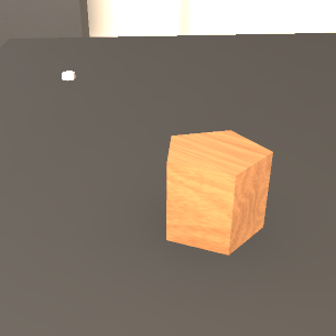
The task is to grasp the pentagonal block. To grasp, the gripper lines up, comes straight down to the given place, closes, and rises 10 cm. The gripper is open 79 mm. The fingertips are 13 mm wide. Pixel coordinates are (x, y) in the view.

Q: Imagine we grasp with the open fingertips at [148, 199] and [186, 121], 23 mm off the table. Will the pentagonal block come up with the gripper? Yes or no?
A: No
